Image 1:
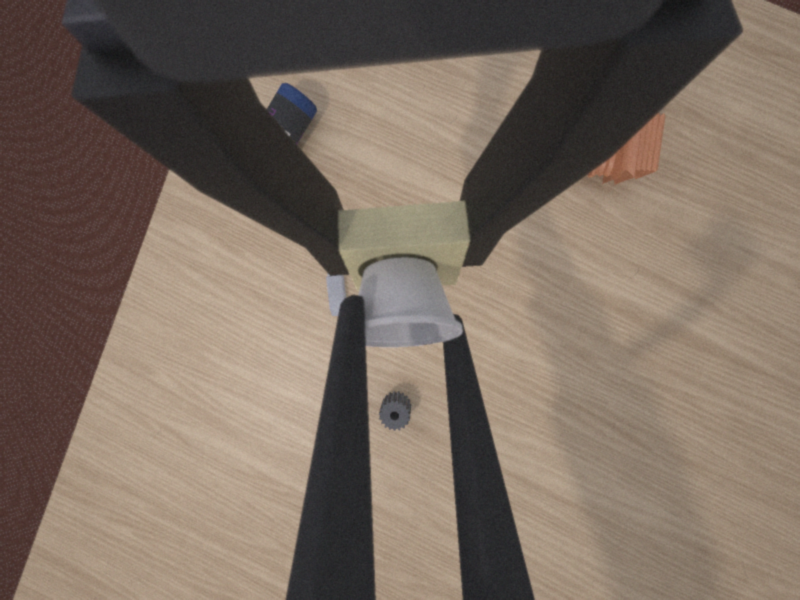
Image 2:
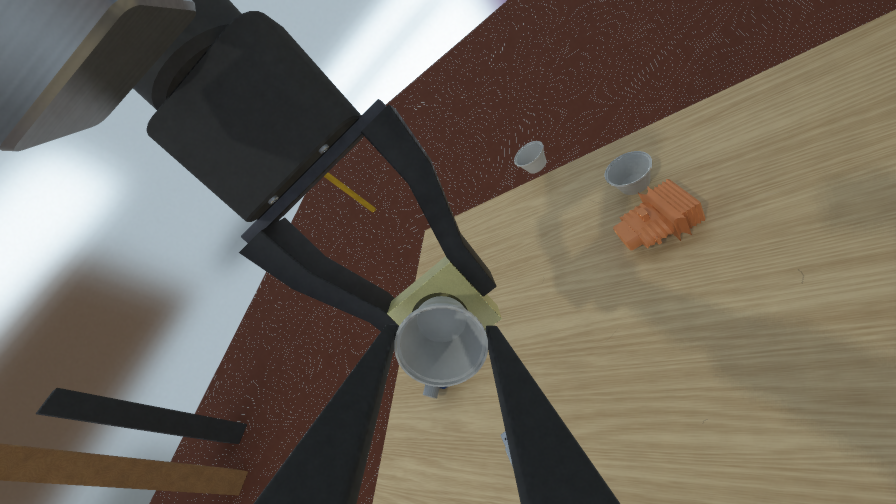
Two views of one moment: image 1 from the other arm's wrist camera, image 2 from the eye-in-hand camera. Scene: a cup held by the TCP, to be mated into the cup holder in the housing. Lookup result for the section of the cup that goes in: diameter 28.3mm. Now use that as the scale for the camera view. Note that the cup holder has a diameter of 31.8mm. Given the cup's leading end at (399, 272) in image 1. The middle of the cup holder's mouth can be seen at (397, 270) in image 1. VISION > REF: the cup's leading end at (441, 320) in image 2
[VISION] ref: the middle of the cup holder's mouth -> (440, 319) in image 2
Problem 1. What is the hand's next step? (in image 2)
It's lined up and straight, so push it straight in.
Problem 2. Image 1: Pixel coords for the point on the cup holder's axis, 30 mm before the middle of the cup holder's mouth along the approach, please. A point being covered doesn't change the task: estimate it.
(402, 345)
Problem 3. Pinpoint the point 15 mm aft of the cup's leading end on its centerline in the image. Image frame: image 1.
(401, 308)
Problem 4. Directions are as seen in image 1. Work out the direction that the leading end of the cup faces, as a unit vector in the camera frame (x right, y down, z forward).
[-0.05, -0.95, 0.32]
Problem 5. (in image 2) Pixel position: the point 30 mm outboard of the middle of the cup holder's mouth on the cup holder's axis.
(439, 352)
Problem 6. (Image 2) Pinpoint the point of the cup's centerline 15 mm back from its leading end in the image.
(441, 335)
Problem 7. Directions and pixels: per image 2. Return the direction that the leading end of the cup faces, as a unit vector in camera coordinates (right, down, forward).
[-0.01, -0.30, 0.95]
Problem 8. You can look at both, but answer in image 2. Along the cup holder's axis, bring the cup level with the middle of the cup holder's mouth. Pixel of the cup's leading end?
(441, 319)
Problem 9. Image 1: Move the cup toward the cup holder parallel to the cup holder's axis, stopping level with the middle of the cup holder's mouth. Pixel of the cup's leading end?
(399, 270)
